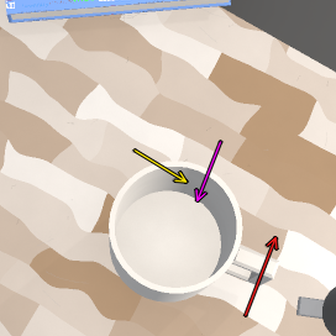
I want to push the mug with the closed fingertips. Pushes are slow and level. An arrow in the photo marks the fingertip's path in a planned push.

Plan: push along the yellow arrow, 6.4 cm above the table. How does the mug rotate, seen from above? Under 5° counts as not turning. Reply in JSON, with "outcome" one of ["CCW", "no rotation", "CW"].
{"outcome": "CW"}
